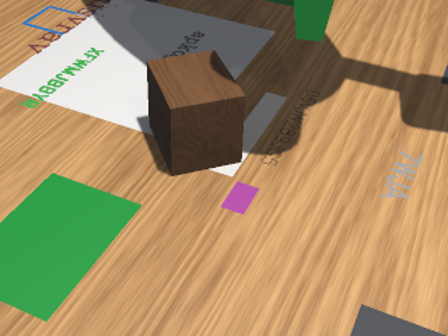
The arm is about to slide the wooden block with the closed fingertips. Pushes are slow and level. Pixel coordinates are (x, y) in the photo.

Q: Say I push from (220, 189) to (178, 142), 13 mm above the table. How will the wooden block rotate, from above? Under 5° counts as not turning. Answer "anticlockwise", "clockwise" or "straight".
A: clockwise
